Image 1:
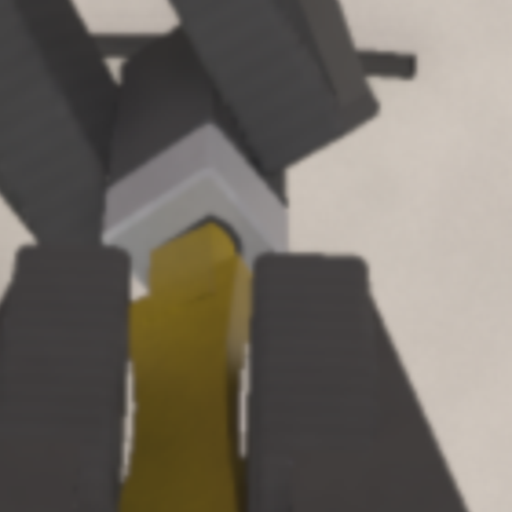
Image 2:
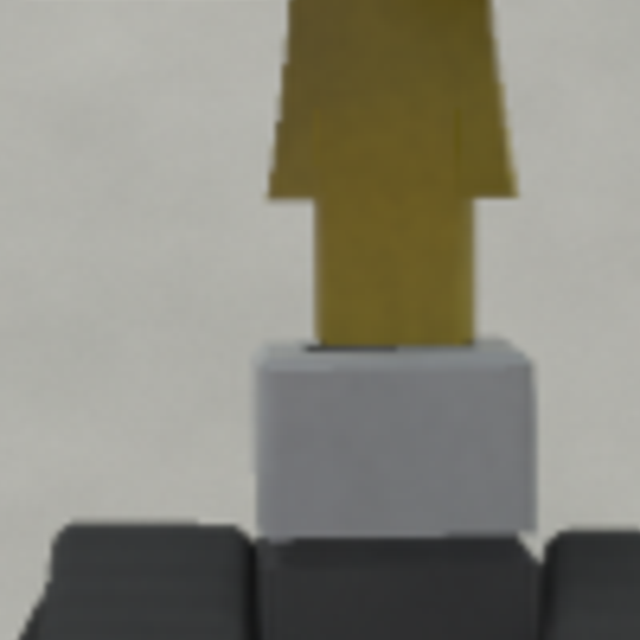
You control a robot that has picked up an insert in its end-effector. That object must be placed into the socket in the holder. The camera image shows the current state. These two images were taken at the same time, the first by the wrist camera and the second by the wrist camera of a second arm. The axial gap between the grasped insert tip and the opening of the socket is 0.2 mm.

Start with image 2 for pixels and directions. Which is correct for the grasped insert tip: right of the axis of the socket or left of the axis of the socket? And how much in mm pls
right, 0.2 mm
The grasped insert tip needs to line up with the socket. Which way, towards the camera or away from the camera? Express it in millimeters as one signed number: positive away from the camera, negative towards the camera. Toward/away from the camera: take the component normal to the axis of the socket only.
+0.1
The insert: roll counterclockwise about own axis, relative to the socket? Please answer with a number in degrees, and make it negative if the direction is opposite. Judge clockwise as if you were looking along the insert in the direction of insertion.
-9
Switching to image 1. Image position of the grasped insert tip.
[192, 253]
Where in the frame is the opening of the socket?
[196, 252]
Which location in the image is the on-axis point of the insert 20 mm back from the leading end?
[185, 454]
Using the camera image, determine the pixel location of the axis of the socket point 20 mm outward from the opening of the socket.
[190, 452]
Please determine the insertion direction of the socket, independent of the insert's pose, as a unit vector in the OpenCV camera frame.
[0.01, -0.35, 0.94]
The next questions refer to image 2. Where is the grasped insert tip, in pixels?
[396, 342]
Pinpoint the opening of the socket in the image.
[390, 346]
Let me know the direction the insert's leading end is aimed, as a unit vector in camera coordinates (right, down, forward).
[0.01, 1.00, -0.09]
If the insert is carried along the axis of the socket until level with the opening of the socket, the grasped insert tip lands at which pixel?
[396, 347]
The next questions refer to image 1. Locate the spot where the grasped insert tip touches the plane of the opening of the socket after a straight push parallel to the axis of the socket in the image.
[192, 252]
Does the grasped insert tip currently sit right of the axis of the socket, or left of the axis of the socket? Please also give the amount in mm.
left, 0.2 mm
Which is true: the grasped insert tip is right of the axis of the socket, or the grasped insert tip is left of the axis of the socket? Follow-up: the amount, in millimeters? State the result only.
left, 0.2 mm
